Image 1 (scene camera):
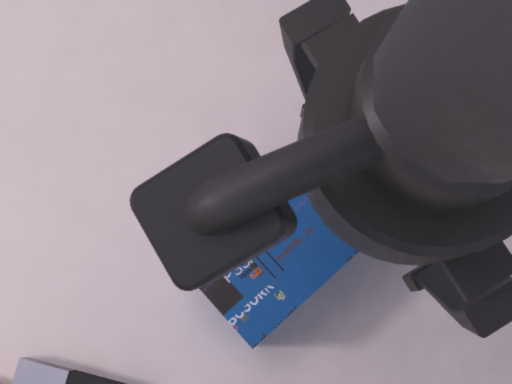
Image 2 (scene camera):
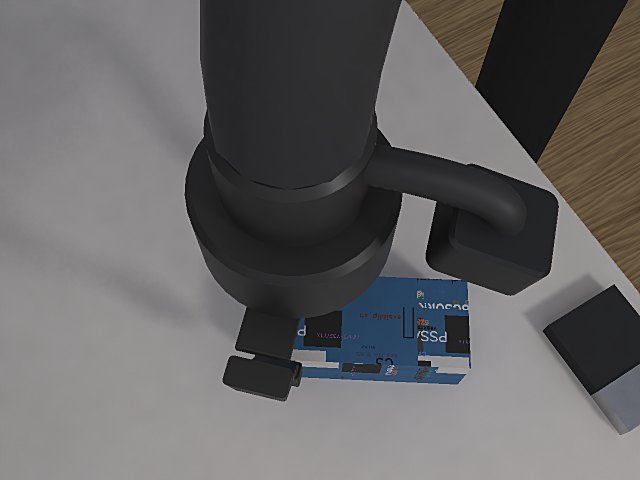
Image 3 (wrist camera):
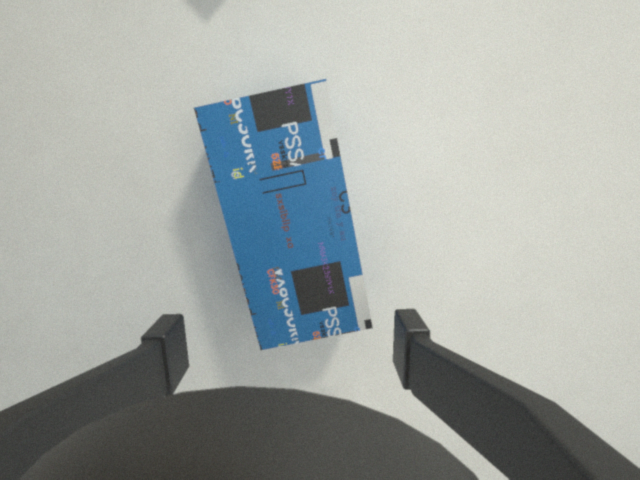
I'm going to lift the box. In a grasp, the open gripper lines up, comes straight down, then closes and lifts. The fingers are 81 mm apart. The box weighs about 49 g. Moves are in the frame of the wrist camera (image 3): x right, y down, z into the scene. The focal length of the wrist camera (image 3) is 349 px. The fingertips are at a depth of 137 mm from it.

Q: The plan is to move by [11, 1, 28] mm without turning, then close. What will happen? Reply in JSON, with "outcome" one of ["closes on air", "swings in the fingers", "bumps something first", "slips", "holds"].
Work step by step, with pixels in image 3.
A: Open fingertips: [233, 325] and [403, 322]
Their height above the table: 24 mm
Way in: clear.
The fingers overlap it by 14 mm from their tips.
Width at the pads: 51 mm
Once gripped, the pads press on it about 5° from head-on.
Weight: about 49 g
Center of mass: [293, 218], 48 mm horizontally from the middle of where it's gripped
The pads can hold that.
Answer: {"outcome": "holds"}

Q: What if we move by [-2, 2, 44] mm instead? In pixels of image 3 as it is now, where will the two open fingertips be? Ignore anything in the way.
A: [215, 320] and [371, 317]

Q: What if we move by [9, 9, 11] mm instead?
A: [217, 355] and [408, 350]

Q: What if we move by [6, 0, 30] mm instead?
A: [223, 323] and [392, 319]

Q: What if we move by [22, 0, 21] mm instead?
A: [253, 327] and [432, 323]

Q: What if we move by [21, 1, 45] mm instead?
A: [260, 318] and [415, 315]

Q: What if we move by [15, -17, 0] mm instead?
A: [224, 296] and [430, 292]
